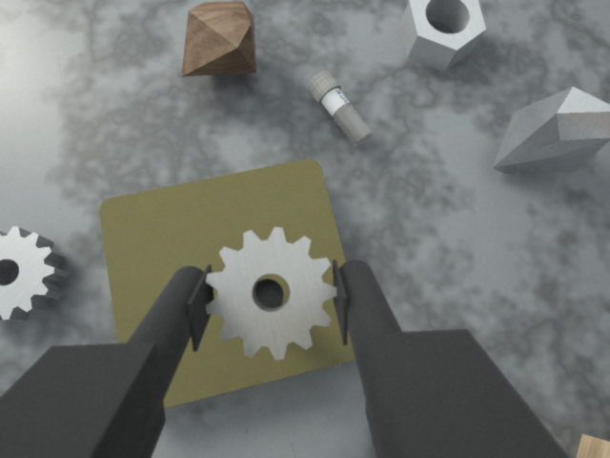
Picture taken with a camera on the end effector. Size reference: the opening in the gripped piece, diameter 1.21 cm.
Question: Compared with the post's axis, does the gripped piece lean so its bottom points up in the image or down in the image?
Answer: Up
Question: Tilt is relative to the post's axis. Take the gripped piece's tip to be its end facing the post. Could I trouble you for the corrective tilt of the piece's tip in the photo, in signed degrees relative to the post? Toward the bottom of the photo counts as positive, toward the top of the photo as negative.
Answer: +9°
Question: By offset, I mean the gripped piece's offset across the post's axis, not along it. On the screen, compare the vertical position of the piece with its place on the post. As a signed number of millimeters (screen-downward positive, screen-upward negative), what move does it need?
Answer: +1 mm
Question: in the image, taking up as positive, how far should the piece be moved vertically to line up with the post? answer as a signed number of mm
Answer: -1 mm
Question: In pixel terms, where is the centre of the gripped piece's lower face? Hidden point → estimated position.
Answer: (272, 290)
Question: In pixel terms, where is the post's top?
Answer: (267, 294)
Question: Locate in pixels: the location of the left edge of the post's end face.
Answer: (251, 294)
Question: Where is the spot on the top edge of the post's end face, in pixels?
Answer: (267, 278)
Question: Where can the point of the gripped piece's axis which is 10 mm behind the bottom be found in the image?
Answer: (271, 292)
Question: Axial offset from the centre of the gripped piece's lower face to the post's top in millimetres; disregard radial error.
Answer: Can't tell exactly from nearly end-on: probably 0 to 6 mm. A look from the side would help.
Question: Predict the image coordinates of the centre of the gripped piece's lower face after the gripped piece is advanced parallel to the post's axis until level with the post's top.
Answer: (272, 291)
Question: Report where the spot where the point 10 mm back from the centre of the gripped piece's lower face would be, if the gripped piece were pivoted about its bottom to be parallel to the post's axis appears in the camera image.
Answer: (272, 287)
